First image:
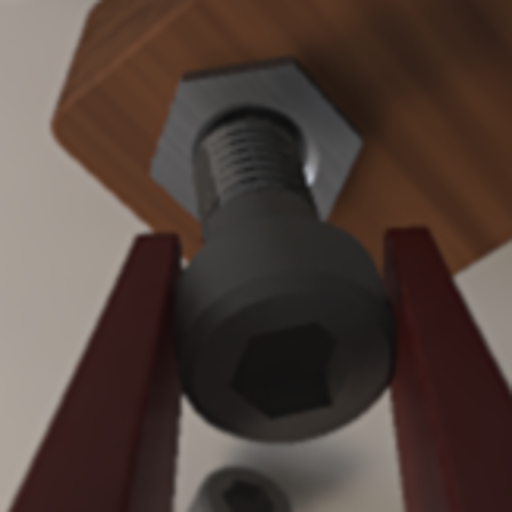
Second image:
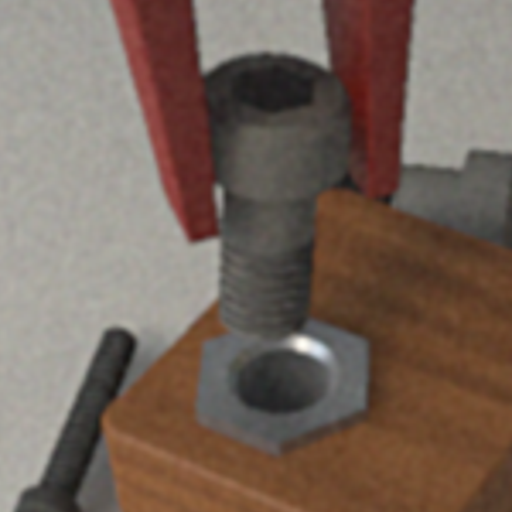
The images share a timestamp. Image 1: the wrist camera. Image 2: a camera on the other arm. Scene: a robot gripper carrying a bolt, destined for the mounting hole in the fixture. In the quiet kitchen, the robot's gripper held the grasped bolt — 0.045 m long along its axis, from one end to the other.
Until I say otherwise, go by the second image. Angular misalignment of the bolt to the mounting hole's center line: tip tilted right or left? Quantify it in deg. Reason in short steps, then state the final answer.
Tip at (264, 314)
30 mm back along its center line: (270, 168)
If it were straight, that would be at (248, 174)
The difference has a component of 22.3 px right
At about 6.28 px/mm, that's 22.3 / 6.28 = 3.6 mm
Its back end leans asin(3.6 / 30) = 7° that way, so its tip points left
So: left, 7°
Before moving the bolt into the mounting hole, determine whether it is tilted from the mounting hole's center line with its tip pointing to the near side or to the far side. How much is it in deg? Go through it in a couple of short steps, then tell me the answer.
Tip at (264, 314)
30 mm back along its center line: (270, 168)
If it were straight, that would be at (248, 174)
The difference has a component of 4.9 px to the far side
At about 3.88 px/mm, that's 4.9 / 3.88 = 1.3 mm
Its back end leans asin(1.3 / 30) = 2° that way, so its tip points to the near side
So: near side, 2°
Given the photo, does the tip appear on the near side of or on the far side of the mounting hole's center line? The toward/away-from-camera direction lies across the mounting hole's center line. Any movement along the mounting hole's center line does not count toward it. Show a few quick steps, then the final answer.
The second image: tip at (264, 314), mounting hole at (283, 374)
The first image: tip at (247, 165), mounting hole at (255, 158)
Let g be the gap along the axis, d the offset away from the second image's camera, and s the offset to the right in the second image
s ≈ -2.0 mm
In the second image it looks 10.6 mm out along the axis: 0.72 g + 0.69 d = 10.6
In the first image it looks 1.0 mm out along the axis: 0.51 g - 0.85 d + 0.16 s = 1.0
Solving: g = 10.3 mm, d = 4.6 mm
So: far side
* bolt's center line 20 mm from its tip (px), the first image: (264, 244)
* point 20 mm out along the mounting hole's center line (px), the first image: (254, 232)
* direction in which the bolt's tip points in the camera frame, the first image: [-0.14, -0.58, 0.80]
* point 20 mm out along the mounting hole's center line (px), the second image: (273, 287)
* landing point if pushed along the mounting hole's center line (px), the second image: (269, 358)
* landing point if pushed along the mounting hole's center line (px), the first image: (248, 130)
